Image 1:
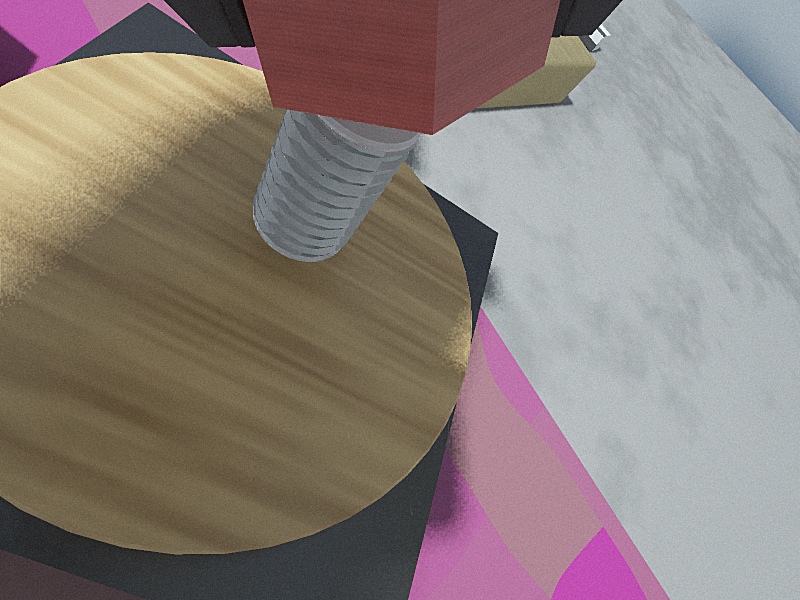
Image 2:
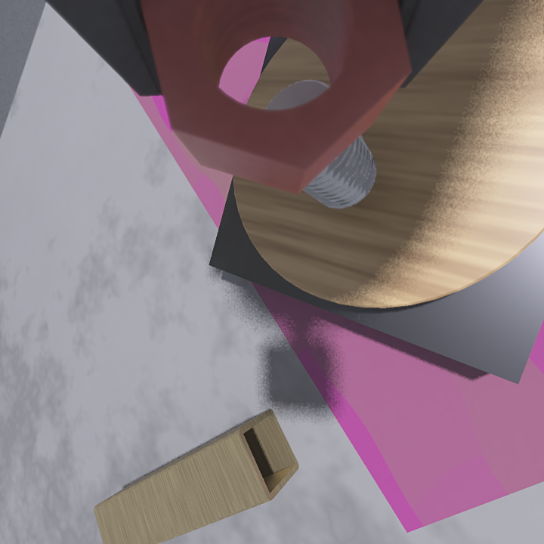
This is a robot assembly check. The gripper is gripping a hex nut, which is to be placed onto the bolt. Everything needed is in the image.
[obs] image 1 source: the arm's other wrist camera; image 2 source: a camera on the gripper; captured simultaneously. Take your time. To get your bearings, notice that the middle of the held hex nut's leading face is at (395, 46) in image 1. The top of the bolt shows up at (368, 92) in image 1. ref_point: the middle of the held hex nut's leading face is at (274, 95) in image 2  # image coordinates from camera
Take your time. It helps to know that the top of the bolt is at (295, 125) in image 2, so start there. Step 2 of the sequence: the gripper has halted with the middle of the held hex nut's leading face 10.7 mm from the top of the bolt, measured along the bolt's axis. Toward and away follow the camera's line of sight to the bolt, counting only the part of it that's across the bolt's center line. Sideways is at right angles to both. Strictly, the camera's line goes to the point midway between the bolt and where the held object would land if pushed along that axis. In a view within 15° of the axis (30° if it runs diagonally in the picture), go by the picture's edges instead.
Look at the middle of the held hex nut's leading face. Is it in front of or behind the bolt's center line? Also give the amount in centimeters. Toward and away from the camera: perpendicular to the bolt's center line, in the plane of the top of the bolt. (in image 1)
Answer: In front, 0.2 cm
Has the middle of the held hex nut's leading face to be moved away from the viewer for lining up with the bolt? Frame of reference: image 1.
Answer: Yes
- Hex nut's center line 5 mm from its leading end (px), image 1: (394, 11)
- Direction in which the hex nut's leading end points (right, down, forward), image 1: [0.02, 0.55, 0.83]
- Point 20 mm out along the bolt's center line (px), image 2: (251, 78)
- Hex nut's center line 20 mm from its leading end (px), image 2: (274, 29)
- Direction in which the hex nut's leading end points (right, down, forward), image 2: [0.01, -0.05, 1.00]
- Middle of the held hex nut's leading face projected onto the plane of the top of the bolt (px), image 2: (295, 118)
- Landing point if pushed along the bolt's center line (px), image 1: (367, 100)
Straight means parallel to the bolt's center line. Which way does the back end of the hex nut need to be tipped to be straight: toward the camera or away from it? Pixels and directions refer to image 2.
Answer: The back end needs to be tipped away from the camera.
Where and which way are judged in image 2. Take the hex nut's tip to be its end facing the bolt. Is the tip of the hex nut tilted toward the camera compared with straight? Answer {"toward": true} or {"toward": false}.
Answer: {"toward": false}
